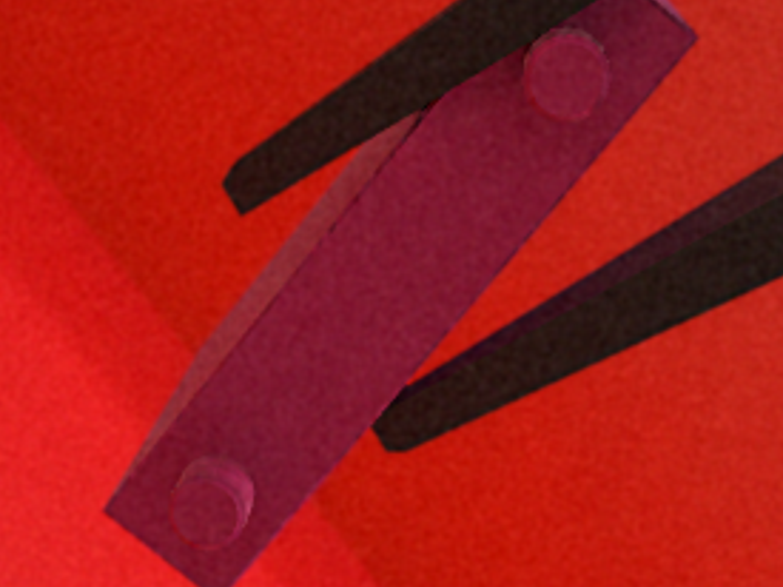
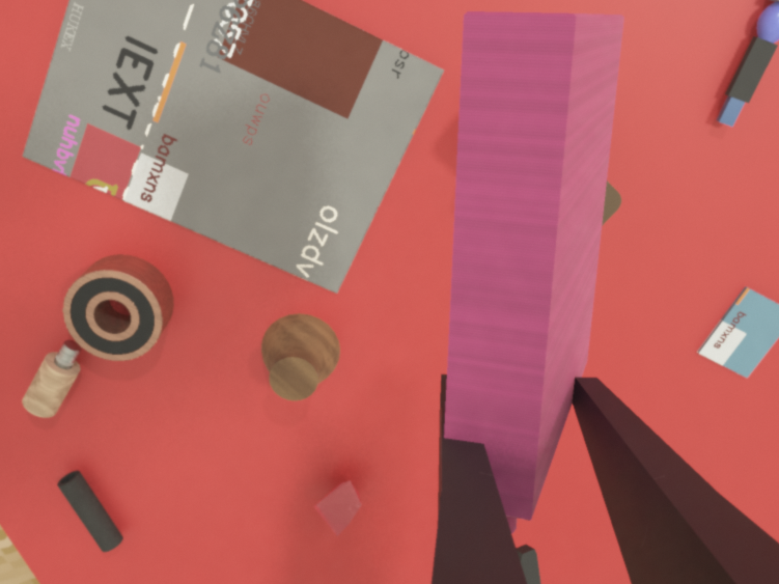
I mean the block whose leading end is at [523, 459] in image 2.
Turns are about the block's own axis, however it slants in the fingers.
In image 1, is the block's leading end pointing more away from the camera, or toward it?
Toward
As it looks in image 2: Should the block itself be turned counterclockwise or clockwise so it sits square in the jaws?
Counterclockwise
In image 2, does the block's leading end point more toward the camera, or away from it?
Away
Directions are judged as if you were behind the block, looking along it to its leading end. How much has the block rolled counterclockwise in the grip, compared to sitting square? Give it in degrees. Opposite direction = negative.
-19
